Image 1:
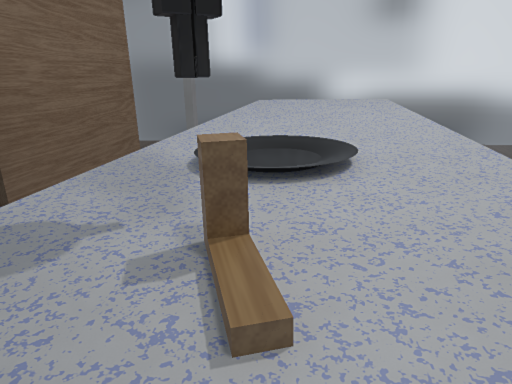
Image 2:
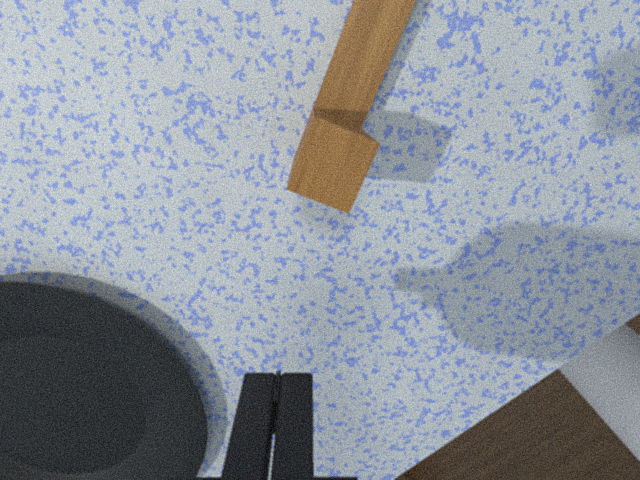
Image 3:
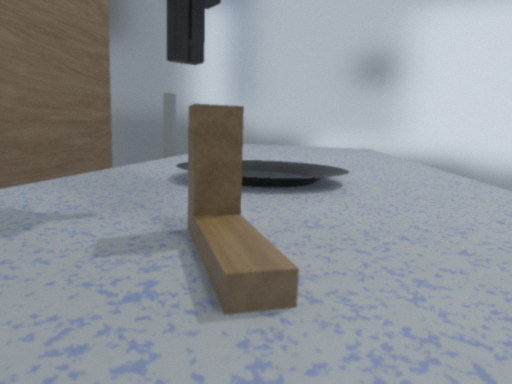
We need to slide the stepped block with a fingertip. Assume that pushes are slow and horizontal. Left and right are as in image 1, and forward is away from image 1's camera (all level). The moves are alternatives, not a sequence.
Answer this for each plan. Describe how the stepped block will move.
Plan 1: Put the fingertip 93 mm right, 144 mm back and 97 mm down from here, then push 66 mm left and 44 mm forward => It slides, and turns clockwise by about 45° (seen from above).
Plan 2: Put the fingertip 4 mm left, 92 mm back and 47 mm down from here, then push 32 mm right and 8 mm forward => It starts to tip over.
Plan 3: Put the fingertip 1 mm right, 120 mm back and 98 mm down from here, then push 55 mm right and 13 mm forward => It slides, and turns counterclockwise by about 50° (seen from above).
